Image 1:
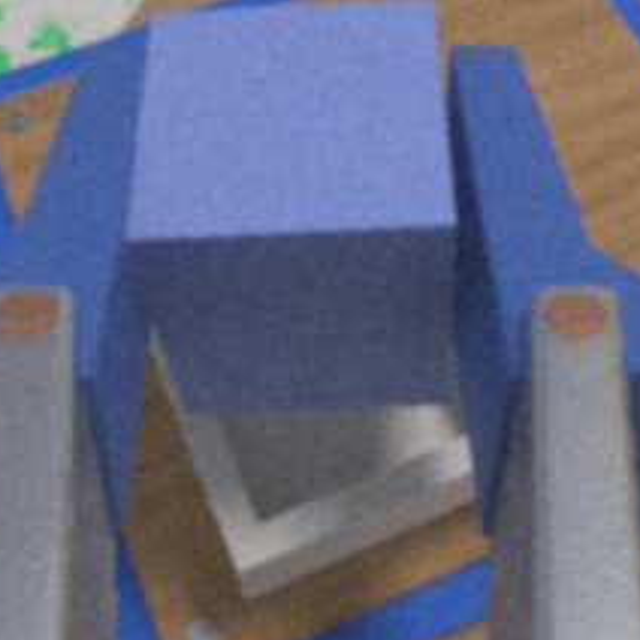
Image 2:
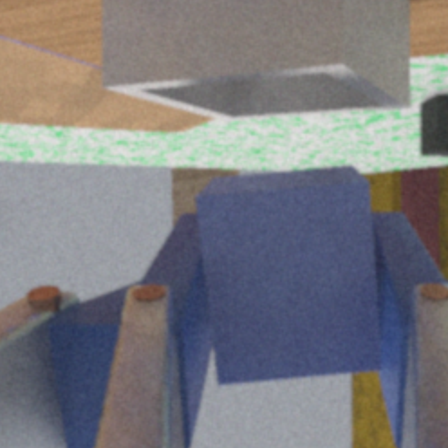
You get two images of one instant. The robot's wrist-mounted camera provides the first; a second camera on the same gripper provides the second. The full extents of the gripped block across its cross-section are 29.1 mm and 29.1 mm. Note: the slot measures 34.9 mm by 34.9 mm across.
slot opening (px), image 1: (332,345)
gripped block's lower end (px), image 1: (317,299)
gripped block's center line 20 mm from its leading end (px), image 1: (302,196)
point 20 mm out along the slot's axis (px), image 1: (336,284)
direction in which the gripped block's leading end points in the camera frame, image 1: [0.09, 0.62, 0.78]
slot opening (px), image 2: (270,98)
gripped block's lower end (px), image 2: (282,178)
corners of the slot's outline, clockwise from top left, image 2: (137,90), (325,72), (385,106), (232,117)
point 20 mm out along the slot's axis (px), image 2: (271,205)
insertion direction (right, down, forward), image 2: [-0.01, -1.00, 0.00]
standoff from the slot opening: 15.0 mm
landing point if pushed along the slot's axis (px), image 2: (282,99)
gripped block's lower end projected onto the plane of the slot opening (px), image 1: (316,343)
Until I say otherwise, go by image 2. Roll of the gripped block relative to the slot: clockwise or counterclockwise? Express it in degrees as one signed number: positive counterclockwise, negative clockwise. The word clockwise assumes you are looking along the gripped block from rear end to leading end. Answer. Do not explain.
-23
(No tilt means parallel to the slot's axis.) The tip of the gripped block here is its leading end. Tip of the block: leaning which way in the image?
Left
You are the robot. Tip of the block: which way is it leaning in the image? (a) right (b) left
b
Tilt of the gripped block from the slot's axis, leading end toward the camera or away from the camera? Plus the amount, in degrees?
10° toward
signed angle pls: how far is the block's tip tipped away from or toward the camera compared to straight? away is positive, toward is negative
-10°
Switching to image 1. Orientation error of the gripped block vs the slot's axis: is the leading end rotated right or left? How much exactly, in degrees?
6° right
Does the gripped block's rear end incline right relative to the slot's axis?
no
